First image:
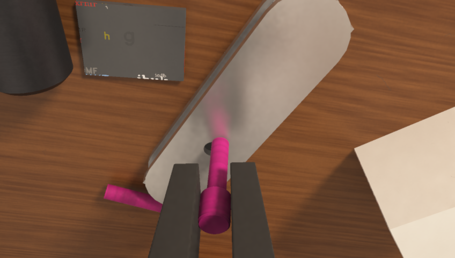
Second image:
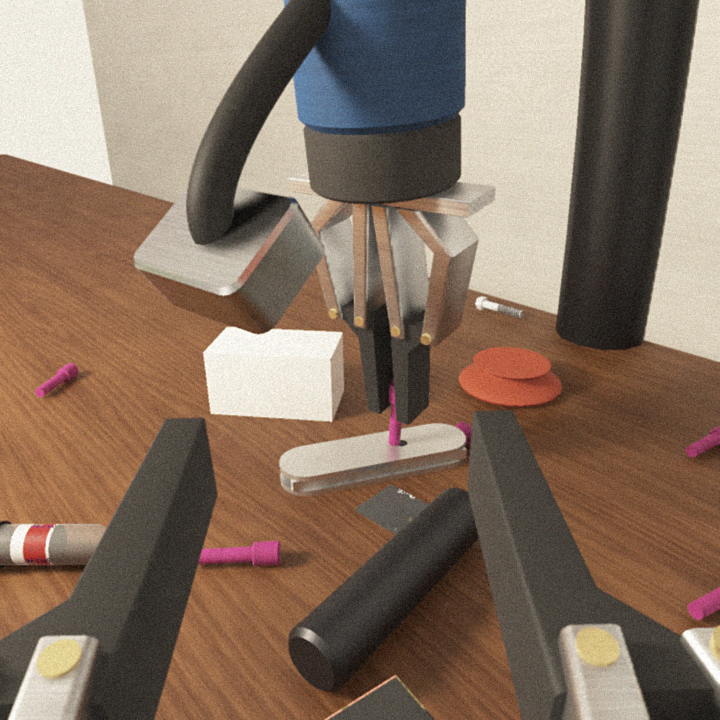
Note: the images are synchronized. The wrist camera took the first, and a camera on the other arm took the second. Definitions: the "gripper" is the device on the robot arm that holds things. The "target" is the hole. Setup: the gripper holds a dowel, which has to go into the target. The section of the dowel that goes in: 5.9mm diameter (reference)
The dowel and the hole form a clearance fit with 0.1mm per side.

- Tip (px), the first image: (220, 143)
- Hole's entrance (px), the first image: (212, 149)
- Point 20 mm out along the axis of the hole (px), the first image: (212, 191)
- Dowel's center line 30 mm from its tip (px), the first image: (214, 212)
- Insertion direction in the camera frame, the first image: [-0.03, -0.60, 0.80]
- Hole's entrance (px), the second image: (401, 443)
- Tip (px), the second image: (394, 442)
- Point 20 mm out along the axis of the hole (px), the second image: (402, 407)
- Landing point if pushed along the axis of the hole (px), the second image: (394, 443)
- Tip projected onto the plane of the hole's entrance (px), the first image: (220, 143)
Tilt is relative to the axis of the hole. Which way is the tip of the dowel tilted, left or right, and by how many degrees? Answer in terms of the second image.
Left, 4 degrees
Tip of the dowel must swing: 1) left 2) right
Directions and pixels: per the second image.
2
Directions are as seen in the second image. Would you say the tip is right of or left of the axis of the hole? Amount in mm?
Left, 3.7 mm
